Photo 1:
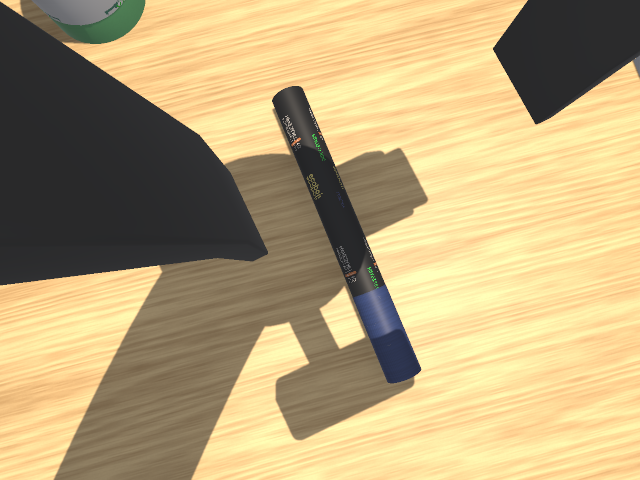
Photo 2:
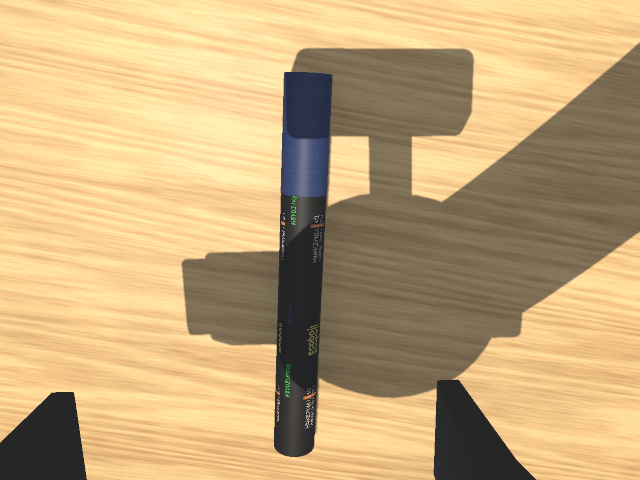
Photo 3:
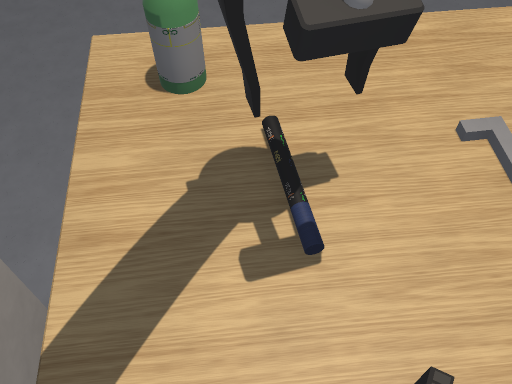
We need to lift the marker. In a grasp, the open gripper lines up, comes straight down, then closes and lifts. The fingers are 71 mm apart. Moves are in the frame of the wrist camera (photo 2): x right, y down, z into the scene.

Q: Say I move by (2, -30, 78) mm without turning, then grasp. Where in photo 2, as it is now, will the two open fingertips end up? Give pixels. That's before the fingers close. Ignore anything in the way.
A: (187, 269) and (391, 264)

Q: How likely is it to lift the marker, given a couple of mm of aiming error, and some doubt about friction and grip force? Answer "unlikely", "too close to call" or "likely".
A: unlikely
